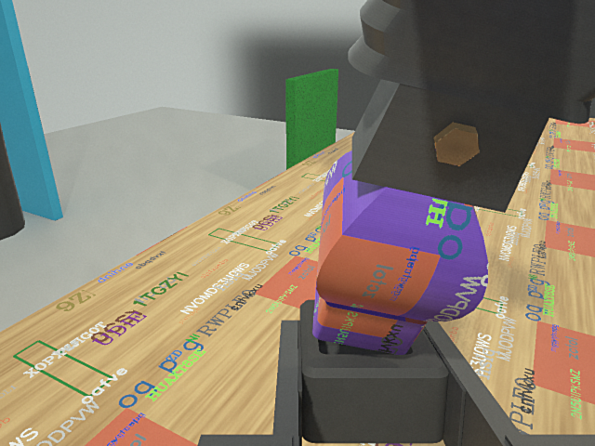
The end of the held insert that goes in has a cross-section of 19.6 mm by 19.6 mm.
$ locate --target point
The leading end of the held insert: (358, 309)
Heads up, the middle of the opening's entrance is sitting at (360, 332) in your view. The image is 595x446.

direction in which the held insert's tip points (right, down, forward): [-0.19, 0.72, 0.67]
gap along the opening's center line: 7.7 mm
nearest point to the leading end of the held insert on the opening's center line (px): (361, 301)
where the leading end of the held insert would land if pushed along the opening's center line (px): (357, 342)
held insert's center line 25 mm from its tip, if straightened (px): (362, 194)

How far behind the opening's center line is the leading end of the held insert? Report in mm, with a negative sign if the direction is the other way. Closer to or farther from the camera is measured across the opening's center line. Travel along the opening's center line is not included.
-5.0

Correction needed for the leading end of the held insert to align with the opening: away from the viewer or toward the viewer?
away

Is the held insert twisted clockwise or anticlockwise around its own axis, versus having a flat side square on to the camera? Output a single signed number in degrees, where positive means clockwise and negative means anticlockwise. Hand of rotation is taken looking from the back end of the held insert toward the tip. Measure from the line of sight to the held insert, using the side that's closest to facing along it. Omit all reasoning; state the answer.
-21

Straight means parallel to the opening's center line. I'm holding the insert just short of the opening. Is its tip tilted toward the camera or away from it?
Away from the camera.

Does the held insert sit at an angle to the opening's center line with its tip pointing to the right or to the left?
left

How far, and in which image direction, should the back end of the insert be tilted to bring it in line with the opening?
15° to the left

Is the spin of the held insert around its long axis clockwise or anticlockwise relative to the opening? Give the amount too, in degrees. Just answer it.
clockwise, 2°

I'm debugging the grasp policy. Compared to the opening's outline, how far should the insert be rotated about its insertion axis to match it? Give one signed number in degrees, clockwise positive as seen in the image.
-2°
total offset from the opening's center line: 5.0 mm
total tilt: 32°
